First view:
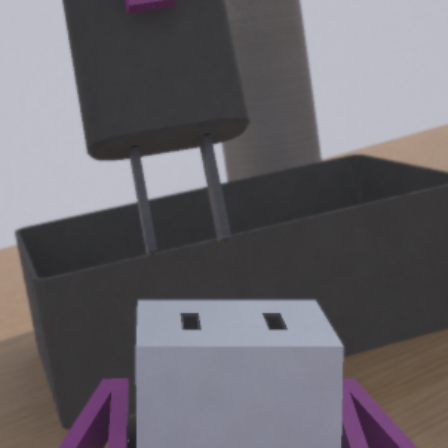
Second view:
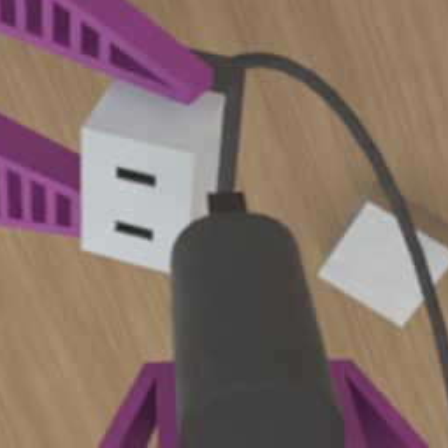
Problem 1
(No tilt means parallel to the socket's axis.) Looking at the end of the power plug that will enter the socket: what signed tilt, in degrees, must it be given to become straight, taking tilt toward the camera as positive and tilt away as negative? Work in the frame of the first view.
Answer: -18°
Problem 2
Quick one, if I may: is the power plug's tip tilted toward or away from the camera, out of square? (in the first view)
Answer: Toward
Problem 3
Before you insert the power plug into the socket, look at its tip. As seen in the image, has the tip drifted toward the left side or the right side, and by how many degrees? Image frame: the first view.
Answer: The right side, 11 degrees
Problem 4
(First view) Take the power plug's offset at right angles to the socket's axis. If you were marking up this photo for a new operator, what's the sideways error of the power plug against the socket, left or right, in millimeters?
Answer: Left, 7.1 mm
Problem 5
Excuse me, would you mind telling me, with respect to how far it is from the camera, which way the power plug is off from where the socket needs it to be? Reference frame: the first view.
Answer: Too far from the camera
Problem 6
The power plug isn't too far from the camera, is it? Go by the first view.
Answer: Yes, it is.
